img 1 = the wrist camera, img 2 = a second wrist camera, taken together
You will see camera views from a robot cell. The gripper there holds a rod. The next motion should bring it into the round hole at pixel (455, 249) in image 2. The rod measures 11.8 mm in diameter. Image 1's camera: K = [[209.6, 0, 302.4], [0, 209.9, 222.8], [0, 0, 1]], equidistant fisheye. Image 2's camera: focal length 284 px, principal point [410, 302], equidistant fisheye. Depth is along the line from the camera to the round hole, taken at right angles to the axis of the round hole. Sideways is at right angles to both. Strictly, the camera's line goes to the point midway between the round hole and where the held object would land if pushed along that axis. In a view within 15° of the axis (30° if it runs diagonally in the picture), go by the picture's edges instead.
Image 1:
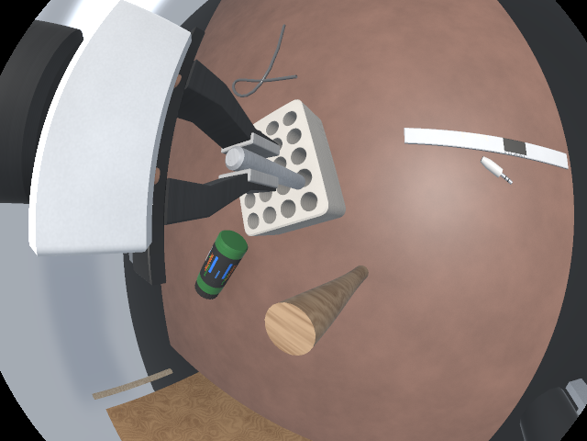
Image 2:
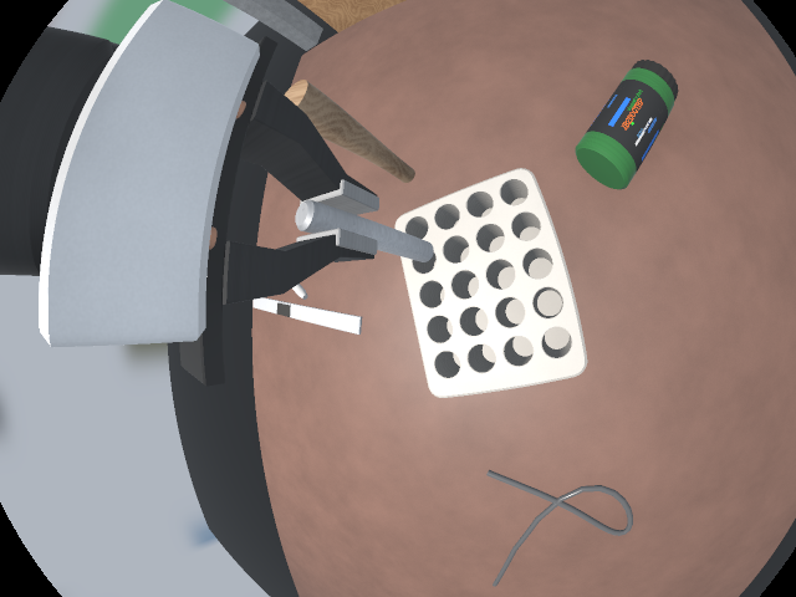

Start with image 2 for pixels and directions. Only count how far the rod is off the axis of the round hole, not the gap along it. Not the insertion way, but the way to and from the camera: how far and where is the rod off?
14.5 mm too far from the camera
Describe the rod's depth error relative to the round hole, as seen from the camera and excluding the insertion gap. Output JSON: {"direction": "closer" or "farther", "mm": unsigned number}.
{"direction": "farther", "mm": 14.5}
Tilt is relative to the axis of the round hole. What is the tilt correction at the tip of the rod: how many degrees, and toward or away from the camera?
8° away from the camera
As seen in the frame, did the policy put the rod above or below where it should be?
Below
